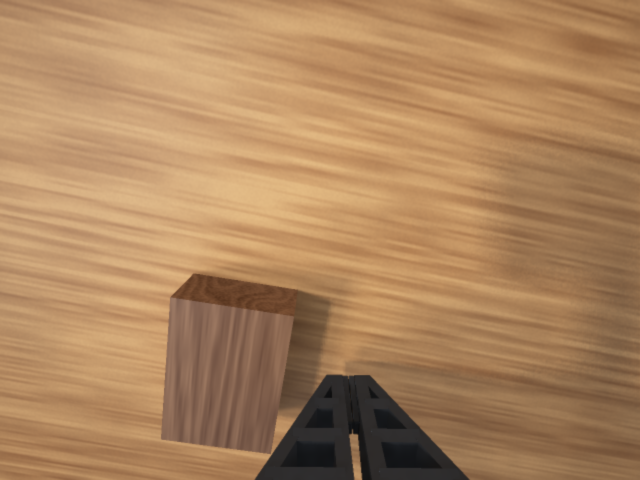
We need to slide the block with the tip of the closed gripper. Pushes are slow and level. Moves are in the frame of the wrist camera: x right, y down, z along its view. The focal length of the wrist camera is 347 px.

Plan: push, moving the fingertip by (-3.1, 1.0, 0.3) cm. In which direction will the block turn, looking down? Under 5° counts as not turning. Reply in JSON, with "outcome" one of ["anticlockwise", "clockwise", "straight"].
{"outcome": "clockwise"}

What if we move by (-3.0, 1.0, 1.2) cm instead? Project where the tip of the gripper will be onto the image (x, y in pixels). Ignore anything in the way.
(254, 395)

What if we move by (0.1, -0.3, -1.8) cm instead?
(358, 397)
